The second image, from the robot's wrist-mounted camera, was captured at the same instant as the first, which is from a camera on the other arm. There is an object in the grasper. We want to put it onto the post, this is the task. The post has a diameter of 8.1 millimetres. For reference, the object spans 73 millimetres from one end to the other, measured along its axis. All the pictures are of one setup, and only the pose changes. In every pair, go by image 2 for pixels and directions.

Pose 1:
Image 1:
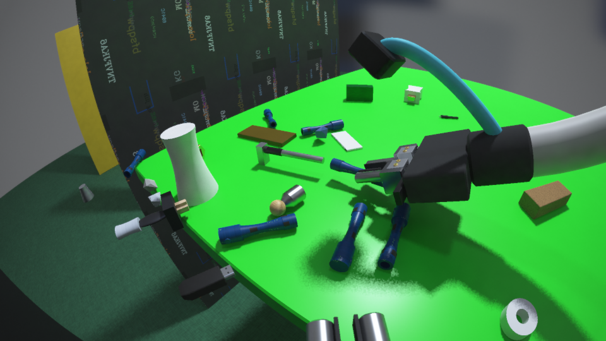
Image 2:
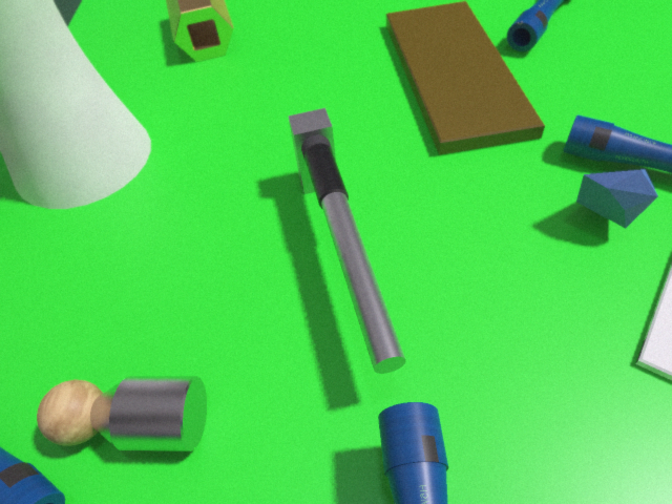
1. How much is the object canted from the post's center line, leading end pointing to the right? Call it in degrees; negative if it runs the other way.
10
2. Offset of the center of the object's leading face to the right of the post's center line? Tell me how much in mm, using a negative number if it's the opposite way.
0.3
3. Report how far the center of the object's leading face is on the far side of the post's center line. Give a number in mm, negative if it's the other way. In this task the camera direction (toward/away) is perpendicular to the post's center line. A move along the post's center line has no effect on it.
2.0
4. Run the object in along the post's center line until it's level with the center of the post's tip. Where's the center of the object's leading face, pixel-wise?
(392, 368)

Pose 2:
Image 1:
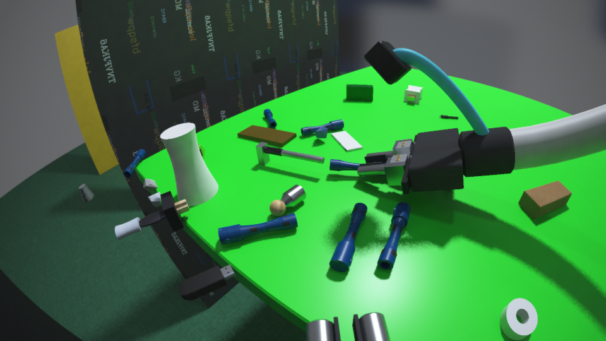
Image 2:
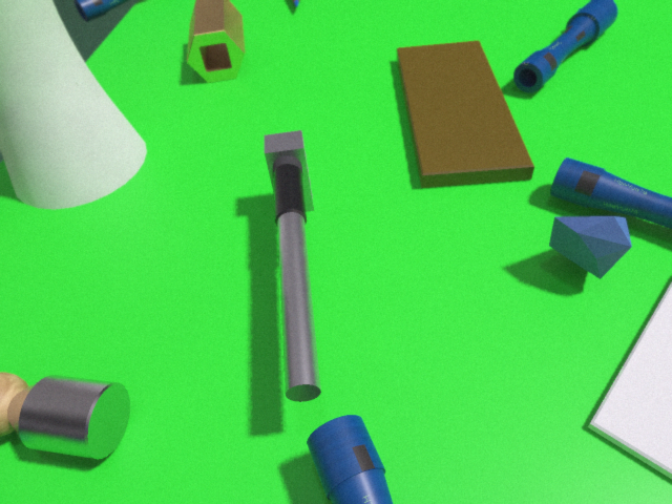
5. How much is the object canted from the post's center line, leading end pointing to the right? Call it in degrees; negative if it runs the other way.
-16
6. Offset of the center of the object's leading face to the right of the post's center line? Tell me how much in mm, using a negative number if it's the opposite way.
6.3
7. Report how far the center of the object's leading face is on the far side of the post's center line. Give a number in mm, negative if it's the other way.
7.2
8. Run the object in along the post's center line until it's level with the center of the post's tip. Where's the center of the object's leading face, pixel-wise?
(331, 405)

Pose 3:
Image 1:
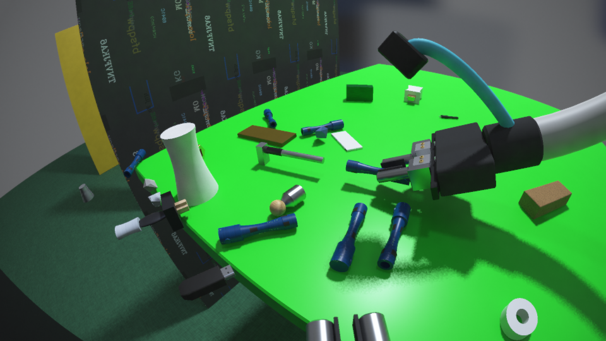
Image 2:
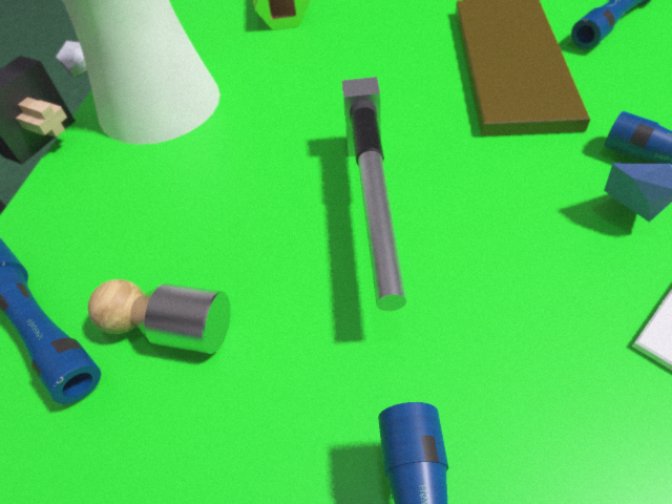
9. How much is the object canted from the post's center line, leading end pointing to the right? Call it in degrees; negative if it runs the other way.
0
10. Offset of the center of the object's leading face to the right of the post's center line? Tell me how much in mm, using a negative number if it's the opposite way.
0.0
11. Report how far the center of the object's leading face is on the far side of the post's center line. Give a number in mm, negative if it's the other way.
0.0
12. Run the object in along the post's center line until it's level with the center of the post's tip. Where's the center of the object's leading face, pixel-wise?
(391, 303)
